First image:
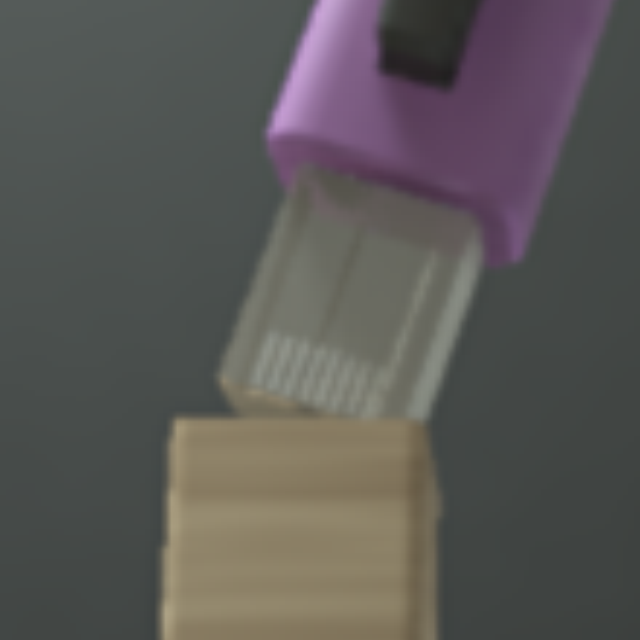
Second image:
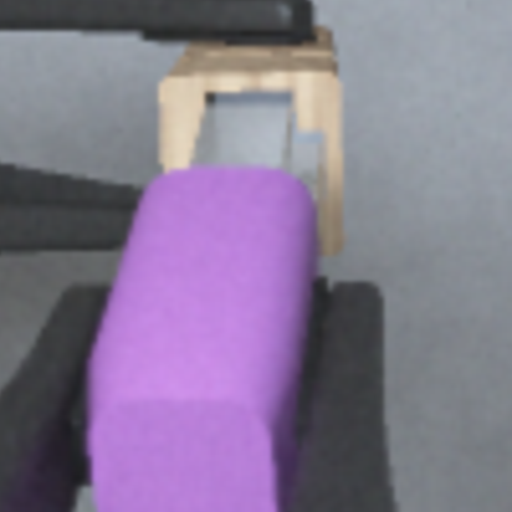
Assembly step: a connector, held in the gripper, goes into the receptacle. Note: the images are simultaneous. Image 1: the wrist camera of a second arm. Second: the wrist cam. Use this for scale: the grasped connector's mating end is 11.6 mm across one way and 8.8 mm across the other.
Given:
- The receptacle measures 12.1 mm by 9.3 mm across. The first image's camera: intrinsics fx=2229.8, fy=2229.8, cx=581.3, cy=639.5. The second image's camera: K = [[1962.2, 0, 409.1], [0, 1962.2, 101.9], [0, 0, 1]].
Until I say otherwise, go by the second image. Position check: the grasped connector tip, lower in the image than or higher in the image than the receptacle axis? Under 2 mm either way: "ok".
ok
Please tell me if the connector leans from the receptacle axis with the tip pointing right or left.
Right
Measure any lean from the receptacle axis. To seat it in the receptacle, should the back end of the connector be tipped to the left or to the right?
right
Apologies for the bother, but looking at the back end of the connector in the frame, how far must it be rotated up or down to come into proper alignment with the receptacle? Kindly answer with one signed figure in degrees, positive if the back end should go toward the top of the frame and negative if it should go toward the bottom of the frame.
+18°
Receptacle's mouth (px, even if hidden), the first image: (311,461)
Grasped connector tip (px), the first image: (314,426)
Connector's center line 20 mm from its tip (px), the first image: (420,136)
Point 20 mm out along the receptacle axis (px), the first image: (322,165)
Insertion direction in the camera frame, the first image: [0.00, 0.96, -0.27]
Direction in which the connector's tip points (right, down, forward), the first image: [-0.31, 0.93, -0.19]
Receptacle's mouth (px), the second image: (252,166)
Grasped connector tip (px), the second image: (252,171)
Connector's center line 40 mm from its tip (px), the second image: (189,476)
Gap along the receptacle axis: 2 mm
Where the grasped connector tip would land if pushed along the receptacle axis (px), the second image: (253,167)
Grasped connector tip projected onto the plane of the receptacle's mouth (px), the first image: (312,461)
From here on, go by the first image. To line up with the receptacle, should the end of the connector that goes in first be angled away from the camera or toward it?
toward
